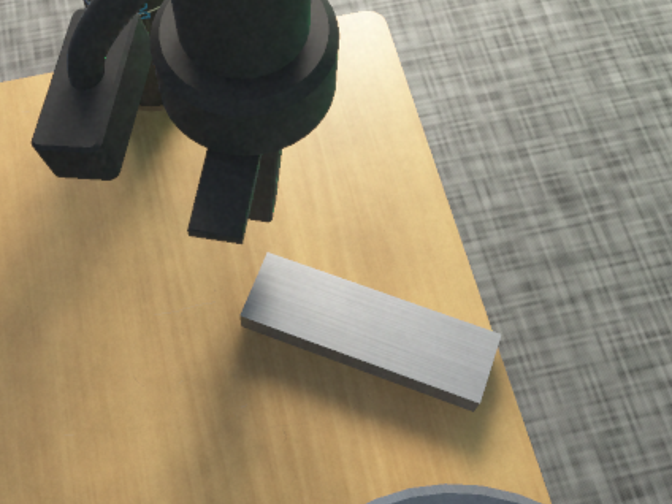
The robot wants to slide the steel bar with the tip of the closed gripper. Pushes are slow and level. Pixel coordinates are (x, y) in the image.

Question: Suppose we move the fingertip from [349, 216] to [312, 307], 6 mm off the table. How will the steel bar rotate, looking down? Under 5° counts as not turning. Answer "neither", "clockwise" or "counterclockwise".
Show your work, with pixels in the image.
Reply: In the image, it goes mostly down.
The center of mass is at [368, 330].
The push's line passes left of the center of mass.
Pushing down, left of the center of mass, turns it counterclockwise.
Answer: counterclockwise
